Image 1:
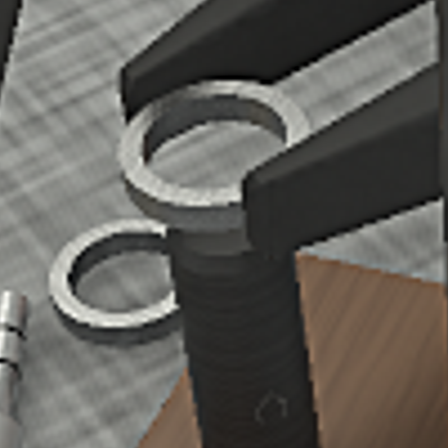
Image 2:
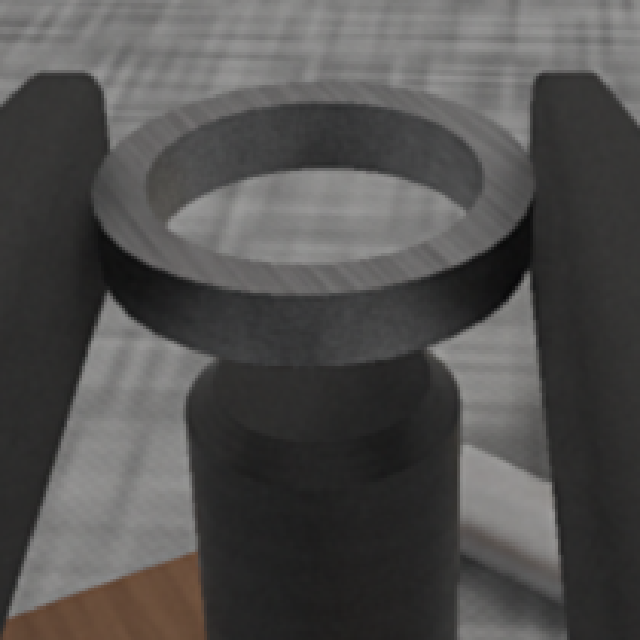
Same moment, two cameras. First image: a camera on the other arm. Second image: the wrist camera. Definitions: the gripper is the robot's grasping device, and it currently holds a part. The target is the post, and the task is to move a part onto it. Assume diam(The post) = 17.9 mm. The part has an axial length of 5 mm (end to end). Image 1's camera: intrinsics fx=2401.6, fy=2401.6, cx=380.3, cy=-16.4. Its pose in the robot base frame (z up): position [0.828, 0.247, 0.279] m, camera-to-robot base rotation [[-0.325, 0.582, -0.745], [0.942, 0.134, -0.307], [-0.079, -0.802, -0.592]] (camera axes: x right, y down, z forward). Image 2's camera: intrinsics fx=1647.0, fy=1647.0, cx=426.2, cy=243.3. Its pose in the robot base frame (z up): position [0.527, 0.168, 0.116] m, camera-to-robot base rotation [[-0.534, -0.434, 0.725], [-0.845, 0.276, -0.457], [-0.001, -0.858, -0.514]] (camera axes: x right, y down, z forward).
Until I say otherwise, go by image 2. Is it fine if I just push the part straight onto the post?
Yes. It's lined up and straight, so guide it straight on.
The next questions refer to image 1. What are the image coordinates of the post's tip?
(226, 221)
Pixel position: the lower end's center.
(218, 168)
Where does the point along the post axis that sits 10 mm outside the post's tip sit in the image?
(217, 167)
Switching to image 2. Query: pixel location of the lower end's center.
(318, 246)
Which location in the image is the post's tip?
(322, 375)
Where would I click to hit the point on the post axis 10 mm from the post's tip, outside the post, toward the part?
(316, 242)
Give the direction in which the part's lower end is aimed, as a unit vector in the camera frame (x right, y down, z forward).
[0.00, 0.86, 0.51]
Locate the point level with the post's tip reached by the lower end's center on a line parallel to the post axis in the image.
(323, 377)
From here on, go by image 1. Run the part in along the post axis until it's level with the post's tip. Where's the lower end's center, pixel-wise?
(226, 221)
